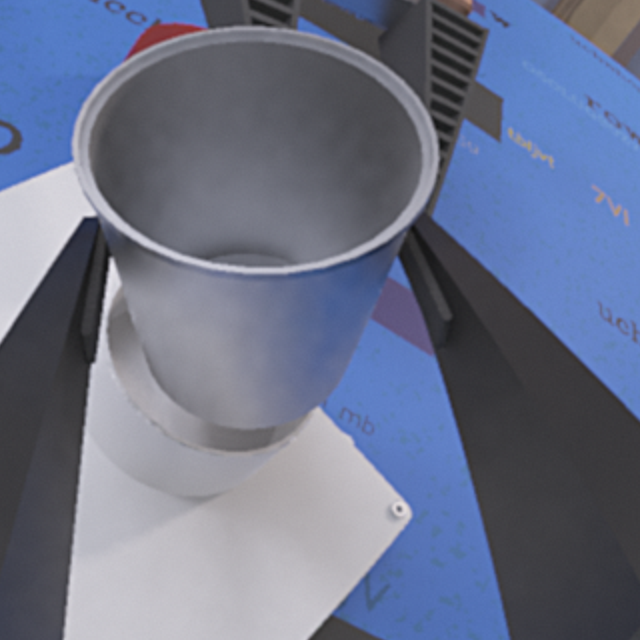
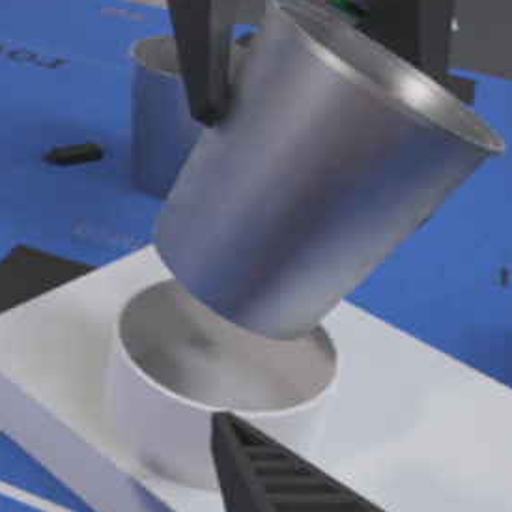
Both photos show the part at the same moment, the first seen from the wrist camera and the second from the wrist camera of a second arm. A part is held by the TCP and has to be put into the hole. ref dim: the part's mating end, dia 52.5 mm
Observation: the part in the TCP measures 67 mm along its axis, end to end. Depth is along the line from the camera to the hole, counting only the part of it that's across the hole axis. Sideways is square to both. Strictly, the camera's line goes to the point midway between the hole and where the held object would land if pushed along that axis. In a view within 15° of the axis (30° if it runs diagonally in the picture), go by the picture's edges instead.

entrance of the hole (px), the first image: (217, 346)
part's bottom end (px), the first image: (247, 334)
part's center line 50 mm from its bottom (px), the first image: (254, 194)
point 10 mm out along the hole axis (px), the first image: (231, 326)
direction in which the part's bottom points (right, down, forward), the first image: [0.09, 0.63, 0.77]
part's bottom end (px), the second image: (231, 274)
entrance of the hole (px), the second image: (227, 337)
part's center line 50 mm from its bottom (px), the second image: (341, 127)
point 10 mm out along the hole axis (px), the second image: (233, 309)
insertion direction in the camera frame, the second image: [-0.09, 0.82, 0.56]
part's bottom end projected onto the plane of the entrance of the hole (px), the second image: (221, 323)
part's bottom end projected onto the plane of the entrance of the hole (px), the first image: (221, 367)

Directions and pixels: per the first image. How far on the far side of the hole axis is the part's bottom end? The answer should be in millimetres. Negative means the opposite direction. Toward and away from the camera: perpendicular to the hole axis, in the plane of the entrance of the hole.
-5.1

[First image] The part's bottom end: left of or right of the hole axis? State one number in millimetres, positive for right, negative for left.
4.4

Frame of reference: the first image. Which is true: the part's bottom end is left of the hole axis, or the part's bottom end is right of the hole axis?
right

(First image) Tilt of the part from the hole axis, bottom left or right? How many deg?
right, 18.8°

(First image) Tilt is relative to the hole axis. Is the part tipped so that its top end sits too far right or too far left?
left

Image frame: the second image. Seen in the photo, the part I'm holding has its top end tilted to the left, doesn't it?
No

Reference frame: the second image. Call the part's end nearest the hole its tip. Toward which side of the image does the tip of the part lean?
Left
